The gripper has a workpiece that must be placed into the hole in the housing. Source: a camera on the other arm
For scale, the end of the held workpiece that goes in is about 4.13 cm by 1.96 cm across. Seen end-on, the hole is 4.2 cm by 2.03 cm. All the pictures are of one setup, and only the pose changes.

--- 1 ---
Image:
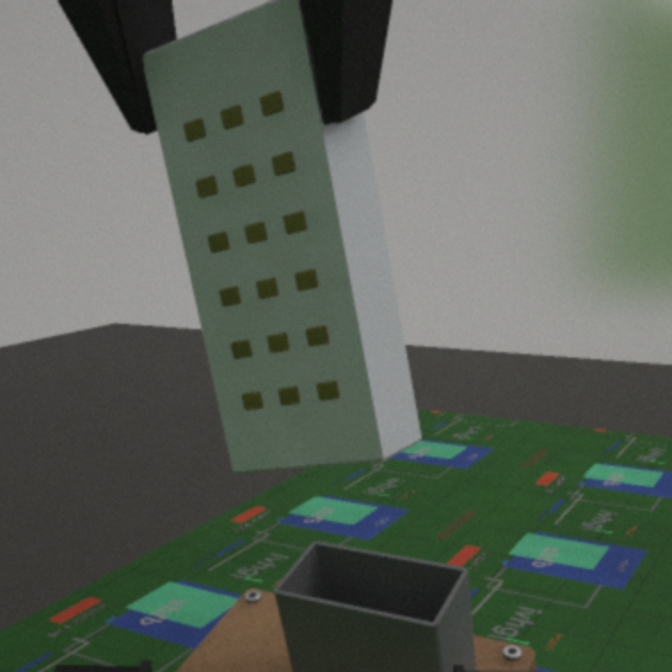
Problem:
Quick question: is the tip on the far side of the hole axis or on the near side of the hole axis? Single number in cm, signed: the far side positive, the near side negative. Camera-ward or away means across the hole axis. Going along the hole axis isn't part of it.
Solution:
0.69
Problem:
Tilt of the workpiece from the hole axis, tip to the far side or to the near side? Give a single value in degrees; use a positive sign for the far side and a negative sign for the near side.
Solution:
-20
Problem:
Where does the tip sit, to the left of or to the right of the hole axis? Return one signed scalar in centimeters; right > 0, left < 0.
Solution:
-0.55
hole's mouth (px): (370, 580)
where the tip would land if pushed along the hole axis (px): (345, 567)

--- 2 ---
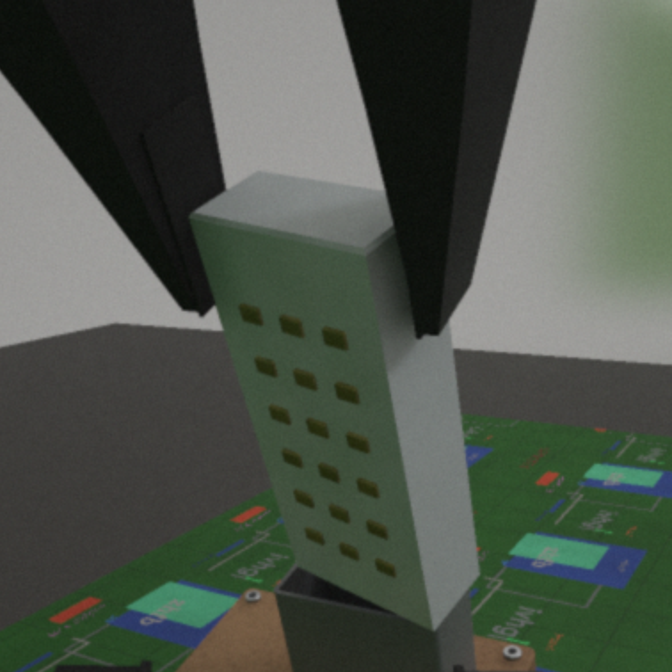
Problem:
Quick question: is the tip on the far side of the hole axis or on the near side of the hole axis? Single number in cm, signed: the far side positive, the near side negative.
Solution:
-0.26
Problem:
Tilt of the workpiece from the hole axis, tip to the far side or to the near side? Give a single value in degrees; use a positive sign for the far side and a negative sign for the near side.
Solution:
10
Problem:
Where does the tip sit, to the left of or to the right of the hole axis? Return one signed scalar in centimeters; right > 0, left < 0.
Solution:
0.43
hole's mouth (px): (370, 580)
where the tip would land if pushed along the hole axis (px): (388, 584)

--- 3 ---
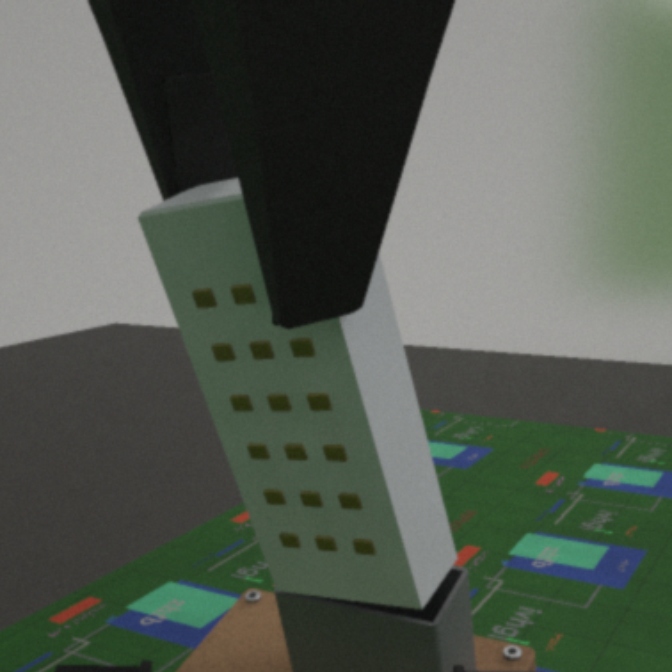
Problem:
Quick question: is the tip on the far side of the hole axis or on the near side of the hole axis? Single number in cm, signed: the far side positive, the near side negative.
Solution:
-0.29
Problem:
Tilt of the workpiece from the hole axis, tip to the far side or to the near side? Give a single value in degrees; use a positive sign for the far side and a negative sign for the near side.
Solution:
-4
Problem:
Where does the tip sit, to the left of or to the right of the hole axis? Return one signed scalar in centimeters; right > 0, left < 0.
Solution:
-0.08
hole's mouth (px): (370, 580)
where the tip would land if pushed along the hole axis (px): (367, 587)
